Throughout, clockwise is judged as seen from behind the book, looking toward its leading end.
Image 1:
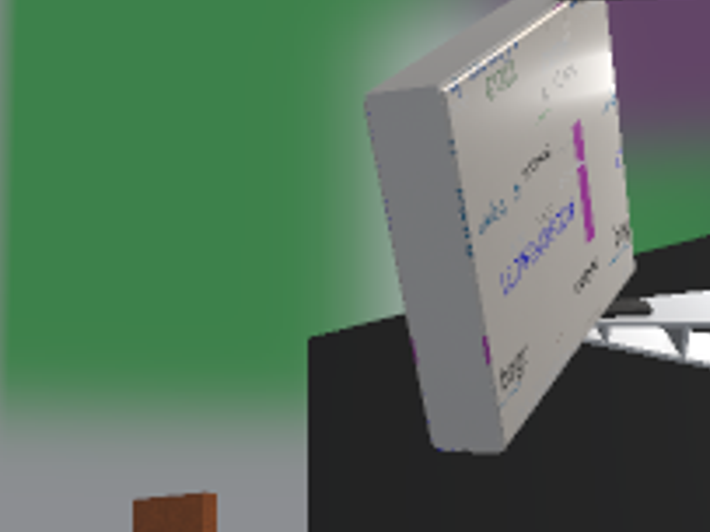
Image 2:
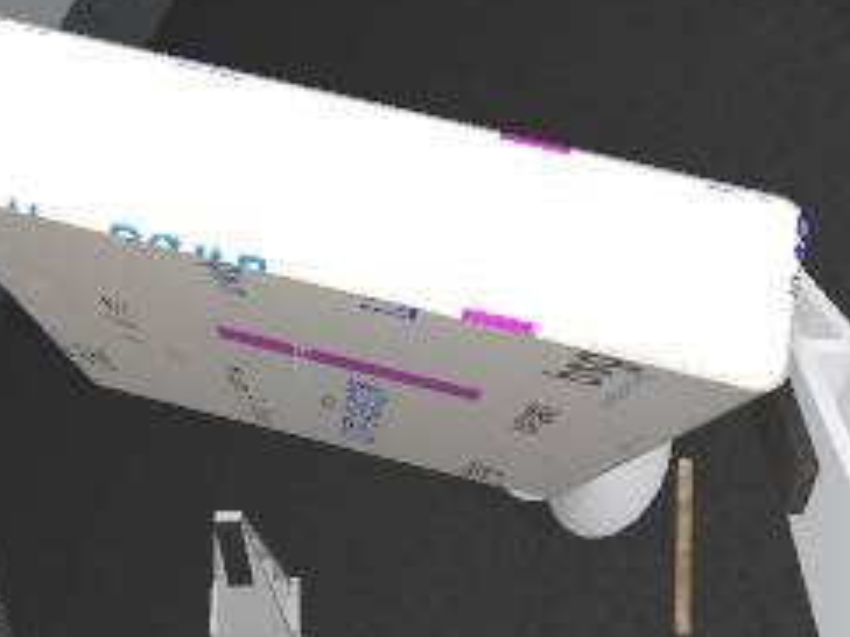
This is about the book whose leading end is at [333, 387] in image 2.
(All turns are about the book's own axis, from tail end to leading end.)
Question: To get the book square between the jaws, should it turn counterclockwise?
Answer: yes
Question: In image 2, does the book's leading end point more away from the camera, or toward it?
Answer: away
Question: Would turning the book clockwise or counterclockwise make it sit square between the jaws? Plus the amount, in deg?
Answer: 13° counterclockwise
